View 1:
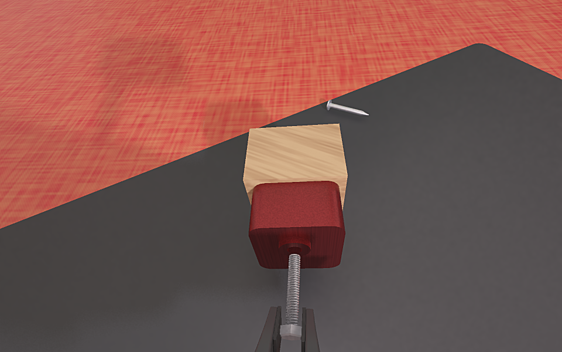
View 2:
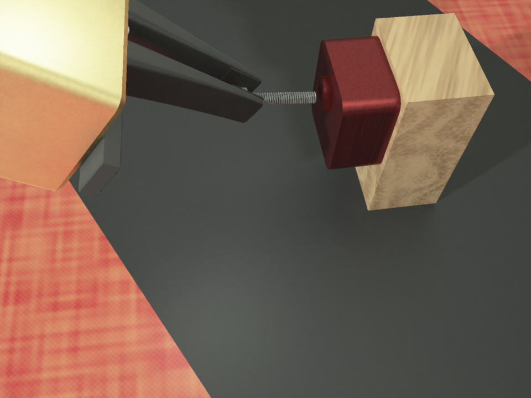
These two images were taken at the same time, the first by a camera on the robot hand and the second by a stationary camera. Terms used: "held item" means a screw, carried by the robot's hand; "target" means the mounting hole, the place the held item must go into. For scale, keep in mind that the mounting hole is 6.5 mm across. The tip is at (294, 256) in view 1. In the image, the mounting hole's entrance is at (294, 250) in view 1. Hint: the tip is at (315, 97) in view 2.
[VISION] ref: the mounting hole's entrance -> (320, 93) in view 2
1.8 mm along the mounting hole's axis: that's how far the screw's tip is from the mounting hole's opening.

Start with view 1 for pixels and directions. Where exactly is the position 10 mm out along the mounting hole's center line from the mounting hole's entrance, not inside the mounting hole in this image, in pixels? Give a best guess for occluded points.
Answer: (294, 273)
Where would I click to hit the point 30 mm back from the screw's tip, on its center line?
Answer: (291, 334)
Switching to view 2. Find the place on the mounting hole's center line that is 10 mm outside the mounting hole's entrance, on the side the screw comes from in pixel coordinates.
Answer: (295, 95)
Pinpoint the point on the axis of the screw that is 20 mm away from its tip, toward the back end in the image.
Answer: (266, 98)
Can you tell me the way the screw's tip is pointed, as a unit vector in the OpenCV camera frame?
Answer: [0.99, -0.04, 0.13]
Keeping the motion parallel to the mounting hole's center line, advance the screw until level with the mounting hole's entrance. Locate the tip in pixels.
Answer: (319, 97)
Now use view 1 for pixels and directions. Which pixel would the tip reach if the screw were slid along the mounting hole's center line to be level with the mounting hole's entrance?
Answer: (294, 252)
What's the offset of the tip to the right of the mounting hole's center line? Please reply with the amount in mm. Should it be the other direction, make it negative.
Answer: 0.1
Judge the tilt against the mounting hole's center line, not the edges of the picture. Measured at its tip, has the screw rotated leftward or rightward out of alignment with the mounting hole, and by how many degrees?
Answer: Rightward, 3°
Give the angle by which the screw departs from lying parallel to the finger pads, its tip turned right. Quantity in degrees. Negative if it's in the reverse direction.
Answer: 0
